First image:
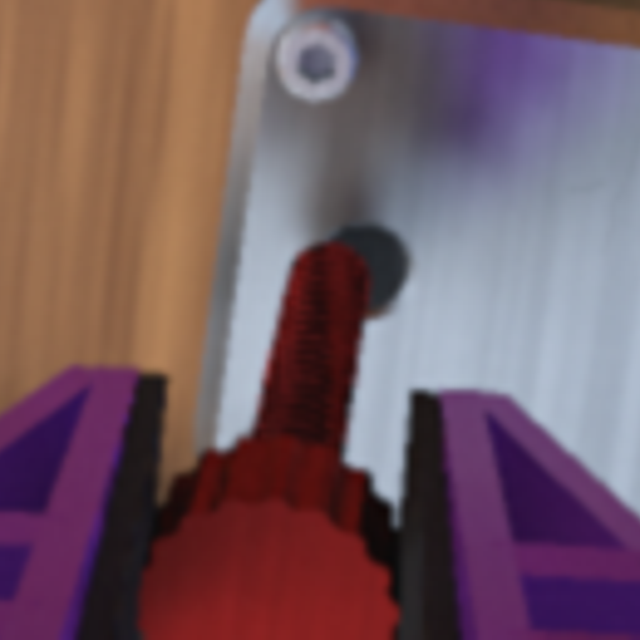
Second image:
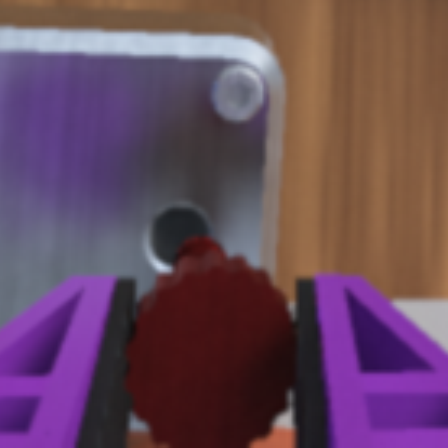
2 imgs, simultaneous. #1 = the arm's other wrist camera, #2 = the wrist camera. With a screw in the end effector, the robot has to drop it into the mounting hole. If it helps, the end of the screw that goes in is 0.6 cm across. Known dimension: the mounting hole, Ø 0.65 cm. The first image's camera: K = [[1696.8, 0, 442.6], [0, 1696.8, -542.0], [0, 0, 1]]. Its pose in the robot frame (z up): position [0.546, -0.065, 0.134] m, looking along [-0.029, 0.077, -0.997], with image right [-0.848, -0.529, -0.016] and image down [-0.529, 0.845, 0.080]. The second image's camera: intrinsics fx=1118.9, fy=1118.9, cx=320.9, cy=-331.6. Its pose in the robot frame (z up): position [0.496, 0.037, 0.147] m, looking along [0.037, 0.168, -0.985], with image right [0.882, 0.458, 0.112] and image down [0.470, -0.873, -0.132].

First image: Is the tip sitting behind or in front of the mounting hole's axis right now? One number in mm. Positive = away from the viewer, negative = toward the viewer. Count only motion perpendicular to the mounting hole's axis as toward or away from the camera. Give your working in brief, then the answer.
The first image: tip at [329, 277], mounting hole at [363, 271]
The second image: tip at [200, 265], mounting hole at [179, 238]
Let g be the gap along the axis, d the offset away from the first image's camera, and s the offset to the right in the first image
s ≈ -2.3 mm
In the first image it looks 0.6 mm out along the axis: 0.51 g + 0.86 d + 0.01 s = 0.6
In the second image it looks 2.6 mm out along the axis: 0.33 g - 0.94 d - 0.03 s = 2.6
Solving: g = 3.6 mm, d = -1.4 mm
Answer: -1.4
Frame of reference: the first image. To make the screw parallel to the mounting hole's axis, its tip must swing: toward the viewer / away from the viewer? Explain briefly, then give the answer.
If it were straight, the screw would be seen about 31° from end-on
It's seen about 37° from end-on
Its back end leans 37 - 31 = 6° away from the viewer, so its tip points toward the viewer
Answer: away
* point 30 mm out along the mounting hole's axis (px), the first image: [328, 580]
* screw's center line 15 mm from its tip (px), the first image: [299, 437]
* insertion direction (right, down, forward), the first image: [0.02, -0.08, 1.00]
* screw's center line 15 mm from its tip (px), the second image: [206, 311]
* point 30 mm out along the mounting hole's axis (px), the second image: [174, 374]
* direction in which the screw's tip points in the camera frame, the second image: [-0.14, 0.23, 0.96]
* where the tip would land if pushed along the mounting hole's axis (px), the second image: [200, 252]
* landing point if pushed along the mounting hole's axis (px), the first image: [333, 248]
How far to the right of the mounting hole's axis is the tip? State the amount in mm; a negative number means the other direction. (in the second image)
2.2
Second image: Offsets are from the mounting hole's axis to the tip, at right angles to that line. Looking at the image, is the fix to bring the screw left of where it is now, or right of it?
The fix is to bring it left.
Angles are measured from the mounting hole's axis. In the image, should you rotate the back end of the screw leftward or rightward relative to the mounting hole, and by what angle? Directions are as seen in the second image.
Leftward, 2°
